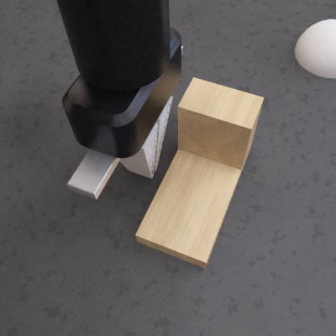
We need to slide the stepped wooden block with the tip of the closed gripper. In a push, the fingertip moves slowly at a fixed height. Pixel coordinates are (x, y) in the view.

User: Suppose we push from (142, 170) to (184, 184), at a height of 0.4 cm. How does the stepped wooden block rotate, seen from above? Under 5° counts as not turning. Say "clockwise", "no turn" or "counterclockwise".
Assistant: counterclockwise
